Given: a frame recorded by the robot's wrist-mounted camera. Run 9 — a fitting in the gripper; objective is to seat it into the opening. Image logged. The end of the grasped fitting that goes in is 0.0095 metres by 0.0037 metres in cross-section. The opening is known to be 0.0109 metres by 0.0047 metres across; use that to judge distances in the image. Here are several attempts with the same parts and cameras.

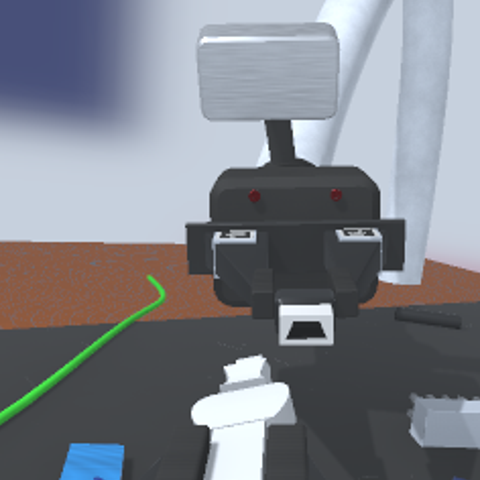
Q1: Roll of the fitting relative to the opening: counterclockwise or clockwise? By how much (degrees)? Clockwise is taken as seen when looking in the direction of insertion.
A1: counterclockwise, 11°
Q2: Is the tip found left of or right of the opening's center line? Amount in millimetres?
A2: left, 14.8 mm
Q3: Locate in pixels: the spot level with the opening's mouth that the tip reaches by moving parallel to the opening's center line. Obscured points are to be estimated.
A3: [255, 328]

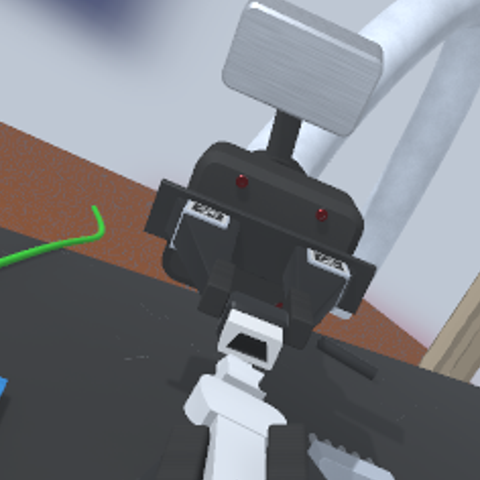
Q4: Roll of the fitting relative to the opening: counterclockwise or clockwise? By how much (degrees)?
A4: clockwise, 8°
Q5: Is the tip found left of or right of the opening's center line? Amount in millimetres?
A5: left, 2.4 mm
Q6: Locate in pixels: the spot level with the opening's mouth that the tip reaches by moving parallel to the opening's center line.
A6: [240, 347]

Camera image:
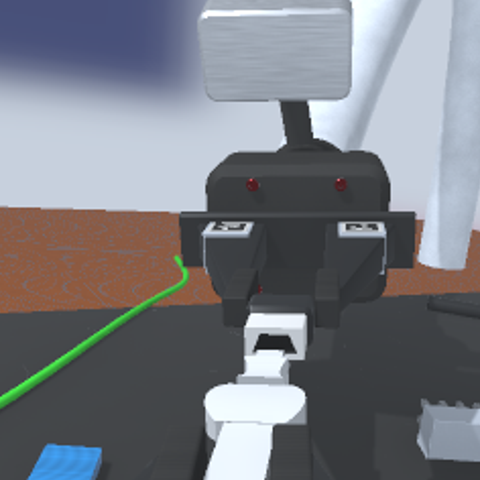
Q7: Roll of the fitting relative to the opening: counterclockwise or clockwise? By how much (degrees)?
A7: 0°
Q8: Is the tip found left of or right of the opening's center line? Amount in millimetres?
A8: 0.0 mm
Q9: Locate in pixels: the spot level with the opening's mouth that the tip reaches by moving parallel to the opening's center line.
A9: [274, 343]

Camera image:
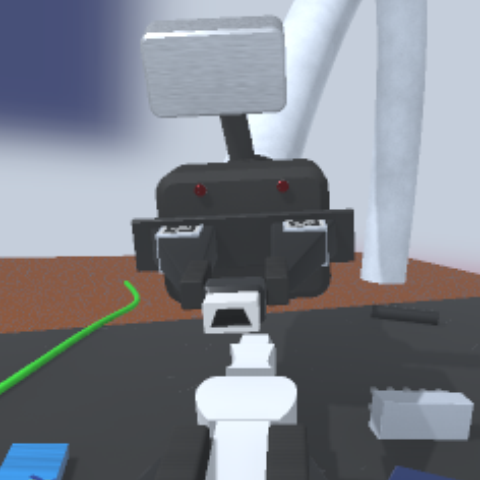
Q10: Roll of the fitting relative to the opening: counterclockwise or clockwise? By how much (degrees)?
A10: clockwise, 2°
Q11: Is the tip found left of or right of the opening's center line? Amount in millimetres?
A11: right, 7.7 mm
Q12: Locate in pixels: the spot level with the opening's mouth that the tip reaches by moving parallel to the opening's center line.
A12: [260, 310]

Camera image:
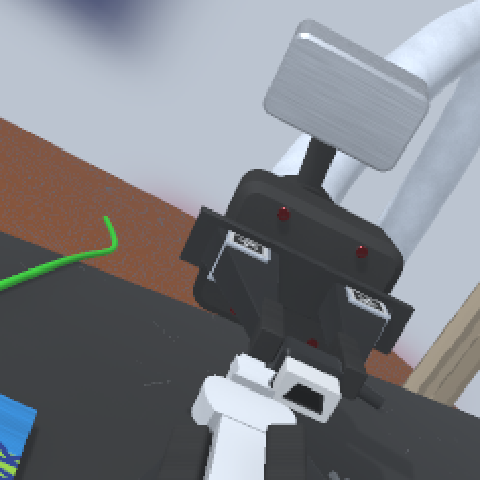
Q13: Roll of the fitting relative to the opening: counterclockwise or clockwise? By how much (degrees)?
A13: counterclockwise, 1°
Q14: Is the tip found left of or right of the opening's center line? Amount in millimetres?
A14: left, 14.4 mm
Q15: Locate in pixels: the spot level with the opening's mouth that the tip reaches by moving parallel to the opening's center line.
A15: [251, 363]

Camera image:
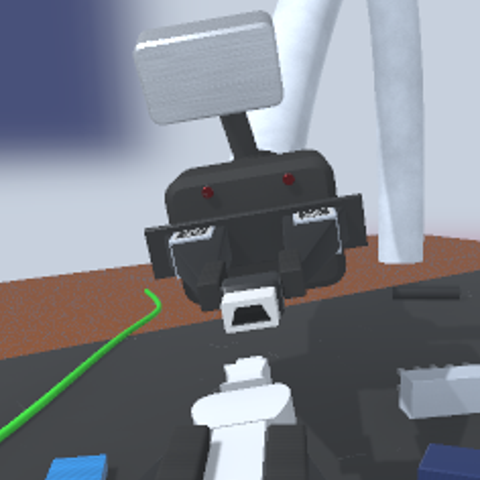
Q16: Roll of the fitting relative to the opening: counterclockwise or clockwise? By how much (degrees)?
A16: counterclockwise, 1°
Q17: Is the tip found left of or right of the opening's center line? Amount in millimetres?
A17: right, 2.2 mm
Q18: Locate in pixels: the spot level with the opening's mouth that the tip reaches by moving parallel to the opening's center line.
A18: [255, 327]

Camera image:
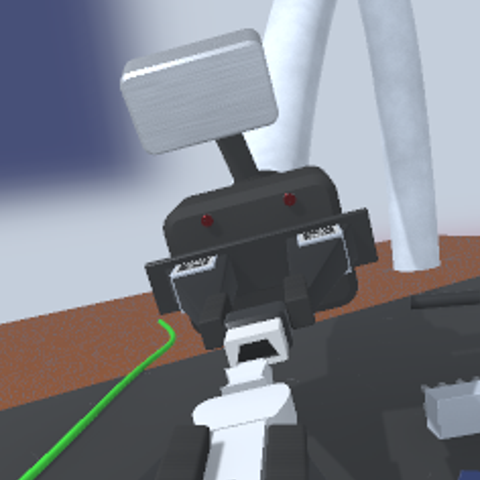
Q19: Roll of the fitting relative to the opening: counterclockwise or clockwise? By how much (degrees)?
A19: 0°
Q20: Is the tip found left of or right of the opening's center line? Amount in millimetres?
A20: left, 0.1 mm
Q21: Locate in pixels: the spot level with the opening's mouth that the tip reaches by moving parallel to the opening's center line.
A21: [255, 350]

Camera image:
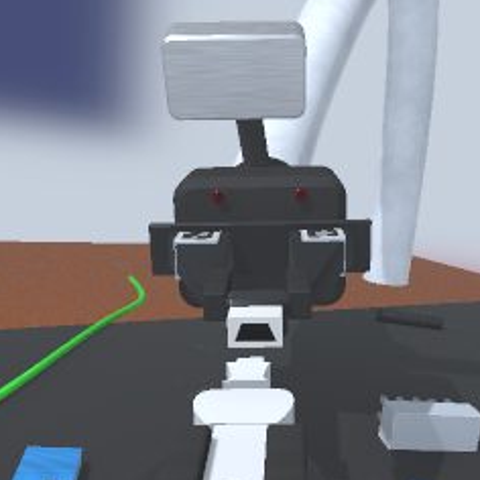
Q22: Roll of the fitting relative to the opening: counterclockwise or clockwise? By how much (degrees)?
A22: 0°
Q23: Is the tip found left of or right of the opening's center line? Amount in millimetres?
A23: 0.0 mm
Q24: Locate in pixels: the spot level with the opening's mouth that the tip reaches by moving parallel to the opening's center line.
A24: [255, 332]
